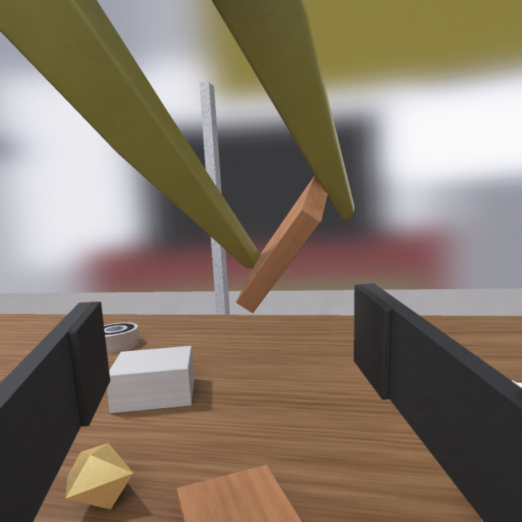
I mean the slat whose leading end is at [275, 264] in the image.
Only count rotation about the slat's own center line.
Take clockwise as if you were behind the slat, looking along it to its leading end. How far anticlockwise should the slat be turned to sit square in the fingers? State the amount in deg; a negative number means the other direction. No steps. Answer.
+26
